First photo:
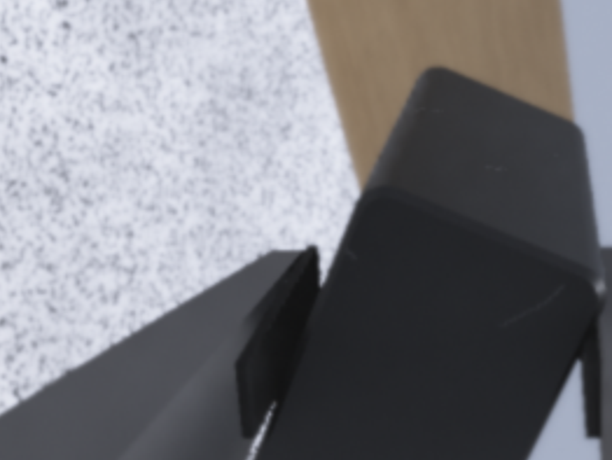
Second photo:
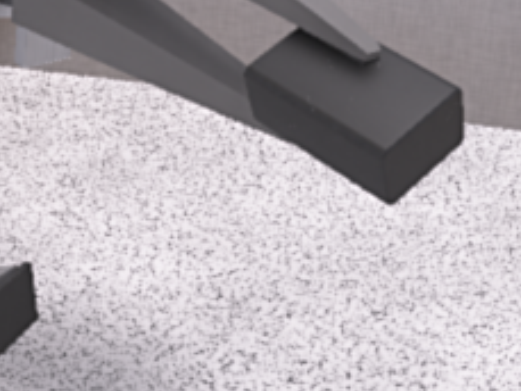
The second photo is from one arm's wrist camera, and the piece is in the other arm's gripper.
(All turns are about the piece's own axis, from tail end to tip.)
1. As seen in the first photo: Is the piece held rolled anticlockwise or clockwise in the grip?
Clockwise
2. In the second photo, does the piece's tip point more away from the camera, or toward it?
Toward
